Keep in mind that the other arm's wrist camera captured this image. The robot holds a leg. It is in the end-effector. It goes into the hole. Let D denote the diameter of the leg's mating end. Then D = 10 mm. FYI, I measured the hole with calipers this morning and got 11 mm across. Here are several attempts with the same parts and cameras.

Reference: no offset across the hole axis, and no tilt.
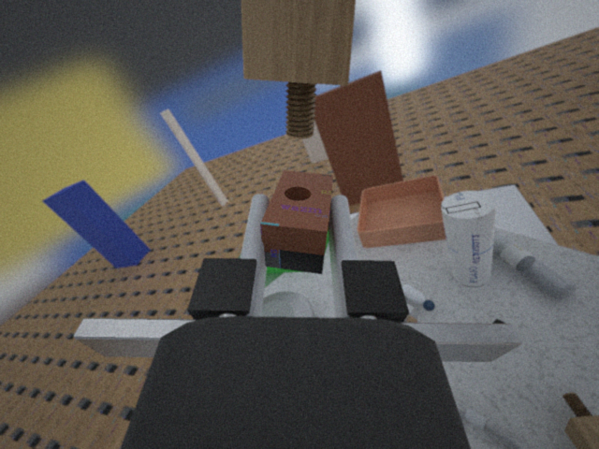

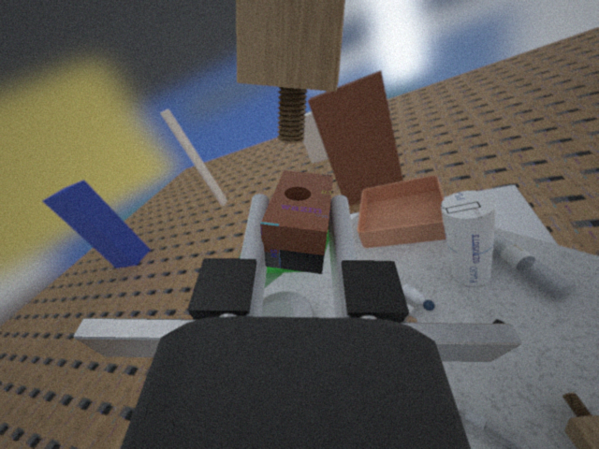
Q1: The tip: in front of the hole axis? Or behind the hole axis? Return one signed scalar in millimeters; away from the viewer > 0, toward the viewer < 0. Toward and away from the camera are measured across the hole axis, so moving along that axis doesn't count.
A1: 2.0

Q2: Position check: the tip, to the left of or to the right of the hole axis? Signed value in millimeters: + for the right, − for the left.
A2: -3.1

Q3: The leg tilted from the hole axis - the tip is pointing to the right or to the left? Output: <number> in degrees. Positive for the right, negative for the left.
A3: -2
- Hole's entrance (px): (297, 193)

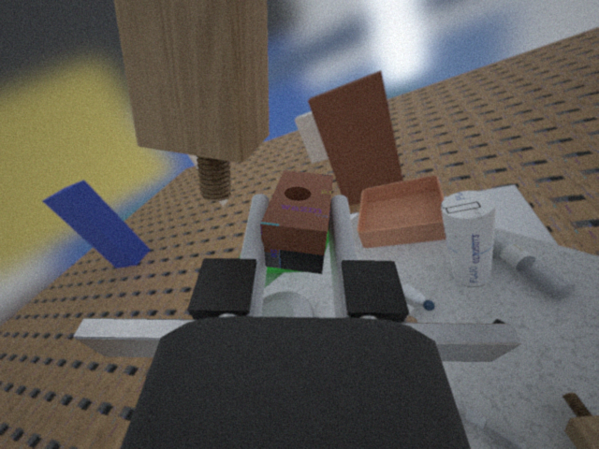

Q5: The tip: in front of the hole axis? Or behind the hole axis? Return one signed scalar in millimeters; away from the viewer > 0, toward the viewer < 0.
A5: -12.4

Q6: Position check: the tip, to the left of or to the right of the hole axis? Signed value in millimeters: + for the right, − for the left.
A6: -29.5

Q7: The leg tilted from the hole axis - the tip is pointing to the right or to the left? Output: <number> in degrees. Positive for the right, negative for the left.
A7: -5
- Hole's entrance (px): (297, 193)

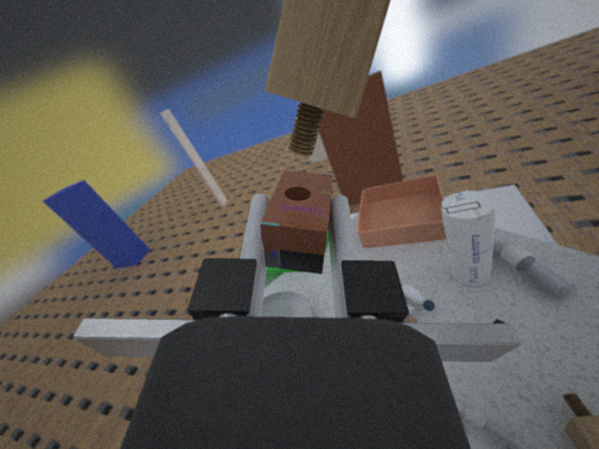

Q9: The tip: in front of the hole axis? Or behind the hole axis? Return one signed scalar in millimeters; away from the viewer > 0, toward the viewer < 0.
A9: 3.4

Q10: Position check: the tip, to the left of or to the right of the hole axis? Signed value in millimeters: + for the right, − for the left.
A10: 0.4

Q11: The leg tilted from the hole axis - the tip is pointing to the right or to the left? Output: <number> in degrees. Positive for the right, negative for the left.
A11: -12
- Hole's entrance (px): (297, 193)
